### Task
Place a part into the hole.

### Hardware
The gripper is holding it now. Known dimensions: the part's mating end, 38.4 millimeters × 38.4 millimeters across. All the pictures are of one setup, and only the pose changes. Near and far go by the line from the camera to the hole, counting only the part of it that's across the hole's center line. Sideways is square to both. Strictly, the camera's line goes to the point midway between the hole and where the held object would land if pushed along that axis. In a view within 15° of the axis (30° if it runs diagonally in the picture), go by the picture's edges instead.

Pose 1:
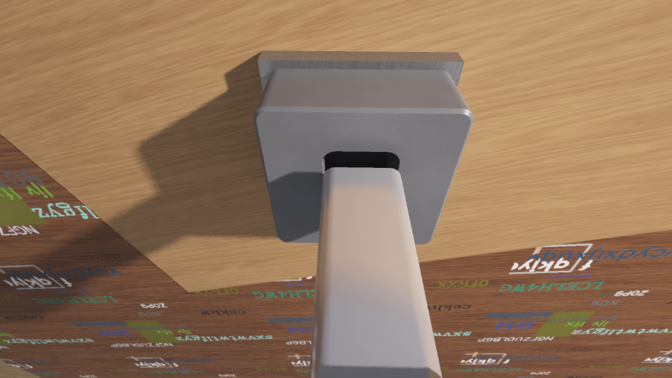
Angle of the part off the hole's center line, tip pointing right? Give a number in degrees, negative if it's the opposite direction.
0.0
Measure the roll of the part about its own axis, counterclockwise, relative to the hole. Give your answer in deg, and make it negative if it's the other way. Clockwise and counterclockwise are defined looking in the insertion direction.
0.0
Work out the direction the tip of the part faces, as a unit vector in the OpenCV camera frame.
[0.02, -0.69, 0.73]

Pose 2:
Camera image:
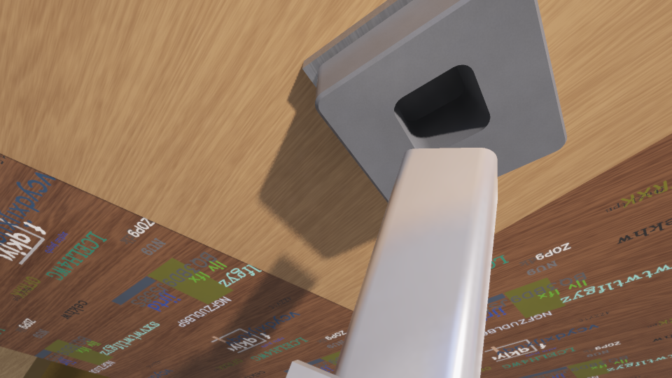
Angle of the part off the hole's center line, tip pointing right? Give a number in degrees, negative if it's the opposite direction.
26.4
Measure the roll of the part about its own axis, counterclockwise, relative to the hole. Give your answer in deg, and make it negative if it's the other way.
-13.5
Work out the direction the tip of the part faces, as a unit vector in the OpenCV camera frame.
[0.35, -0.79, 0.51]

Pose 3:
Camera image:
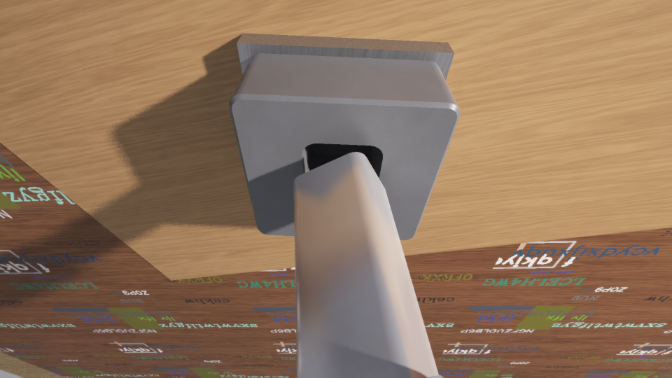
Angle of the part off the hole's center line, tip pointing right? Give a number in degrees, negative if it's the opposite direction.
-7.0
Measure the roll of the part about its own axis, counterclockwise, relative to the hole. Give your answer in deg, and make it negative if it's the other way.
28.9
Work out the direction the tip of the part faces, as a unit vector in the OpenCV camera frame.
[-0.10, -0.73, 0.67]

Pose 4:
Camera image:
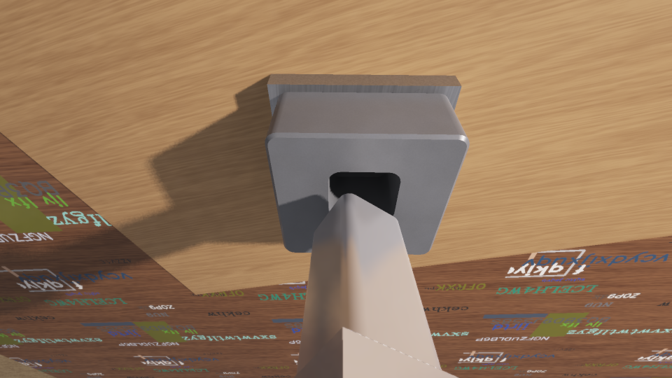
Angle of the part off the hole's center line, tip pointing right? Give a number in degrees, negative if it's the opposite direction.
-1.6
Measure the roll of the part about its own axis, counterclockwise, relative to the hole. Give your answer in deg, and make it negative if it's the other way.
-31.8
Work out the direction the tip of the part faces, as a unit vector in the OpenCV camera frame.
[0.02, -0.47, 0.88]

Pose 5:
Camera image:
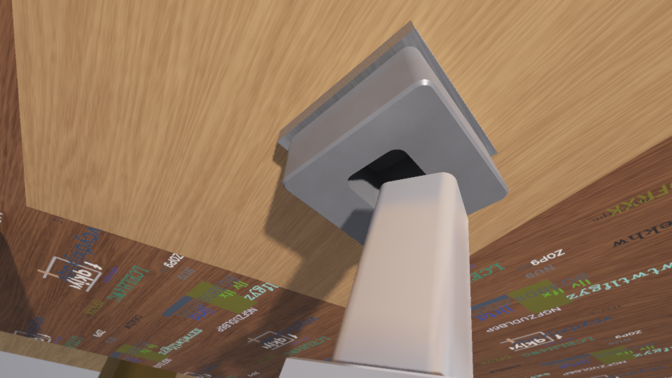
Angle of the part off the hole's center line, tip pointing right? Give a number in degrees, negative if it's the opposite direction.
14.3
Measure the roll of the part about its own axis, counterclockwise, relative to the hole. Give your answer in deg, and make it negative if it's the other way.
-15.2
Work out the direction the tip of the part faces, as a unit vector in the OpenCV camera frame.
[0.29, -0.63, 0.72]

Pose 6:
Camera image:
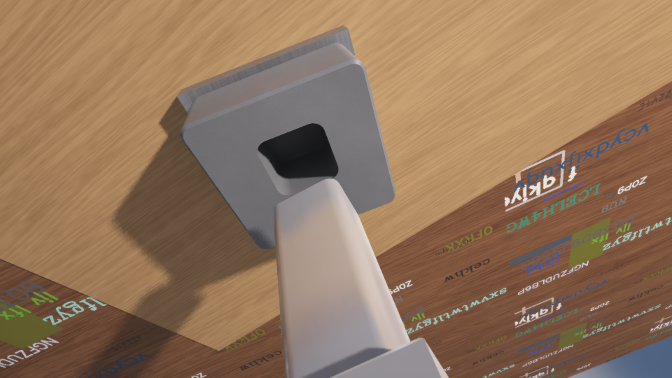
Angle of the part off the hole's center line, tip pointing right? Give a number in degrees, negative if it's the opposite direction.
0.0
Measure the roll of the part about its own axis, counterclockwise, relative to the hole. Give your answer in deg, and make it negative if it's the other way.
7.9
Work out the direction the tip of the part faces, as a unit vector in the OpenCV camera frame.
[-0.20, -0.57, 0.80]

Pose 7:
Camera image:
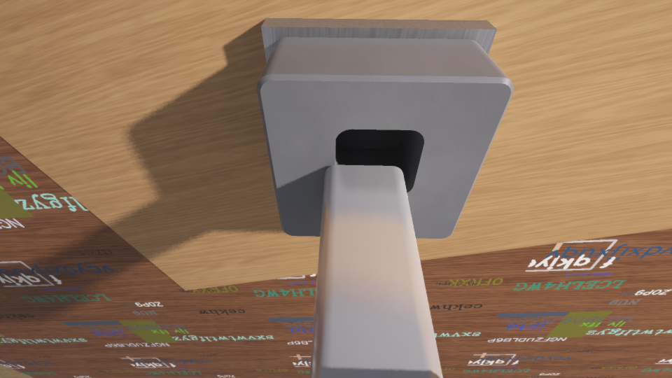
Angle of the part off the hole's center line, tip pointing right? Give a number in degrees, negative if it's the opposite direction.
0.6
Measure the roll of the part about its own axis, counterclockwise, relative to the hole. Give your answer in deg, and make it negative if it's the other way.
0.2
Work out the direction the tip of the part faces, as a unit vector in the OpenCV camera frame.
[0.03, -0.70, 0.71]
